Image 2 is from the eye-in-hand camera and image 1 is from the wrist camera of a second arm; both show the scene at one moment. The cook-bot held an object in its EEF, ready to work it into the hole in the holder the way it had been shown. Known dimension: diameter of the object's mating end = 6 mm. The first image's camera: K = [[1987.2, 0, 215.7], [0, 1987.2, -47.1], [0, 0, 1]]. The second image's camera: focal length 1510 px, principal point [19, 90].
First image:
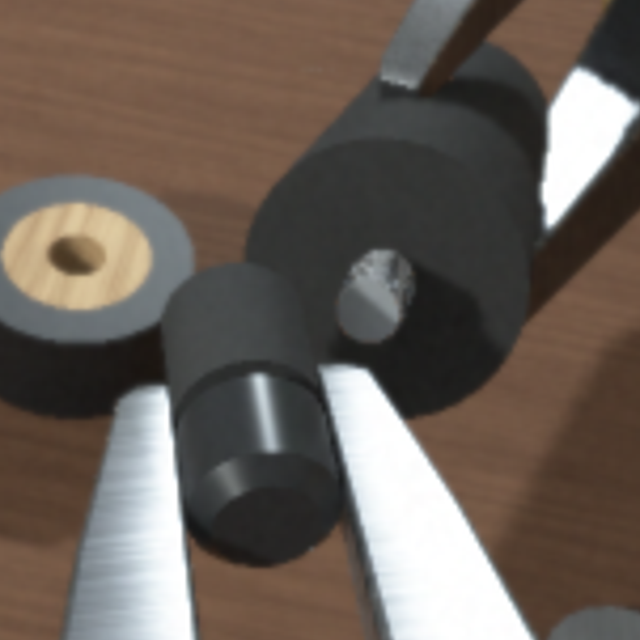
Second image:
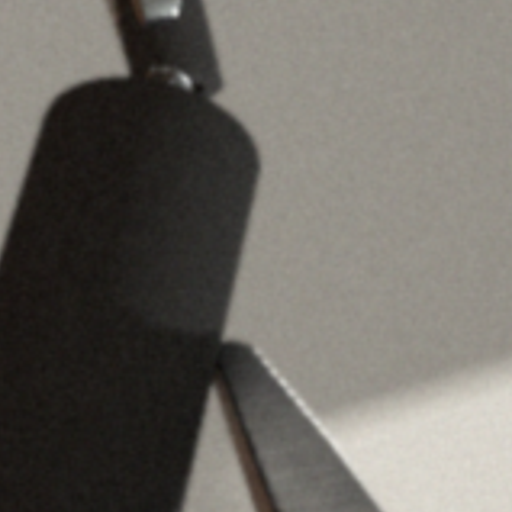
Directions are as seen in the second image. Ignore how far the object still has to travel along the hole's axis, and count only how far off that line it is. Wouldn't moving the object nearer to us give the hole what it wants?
No

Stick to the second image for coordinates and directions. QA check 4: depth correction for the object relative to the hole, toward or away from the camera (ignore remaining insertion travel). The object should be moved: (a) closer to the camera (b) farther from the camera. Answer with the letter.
b

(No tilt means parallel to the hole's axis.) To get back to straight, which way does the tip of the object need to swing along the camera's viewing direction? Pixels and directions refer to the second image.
Toward the camera
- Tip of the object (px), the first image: [368, 311]
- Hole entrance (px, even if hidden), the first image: [231, 318]
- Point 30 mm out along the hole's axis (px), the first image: [197, 119]
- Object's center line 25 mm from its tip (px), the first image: [400, 245]
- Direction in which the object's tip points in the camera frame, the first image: [-0.20, 0.09, -0.97]
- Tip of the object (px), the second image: [168, 82]
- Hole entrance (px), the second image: [179, 93]
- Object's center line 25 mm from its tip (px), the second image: [124, 243]
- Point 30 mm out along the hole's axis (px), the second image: [229, 310]
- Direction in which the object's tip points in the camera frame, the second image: [0.26, -0.75, 0.61]
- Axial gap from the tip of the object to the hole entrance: 3.0 mm
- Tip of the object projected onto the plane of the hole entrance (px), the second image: [163, 60]
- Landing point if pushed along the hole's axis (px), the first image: [373, 334]
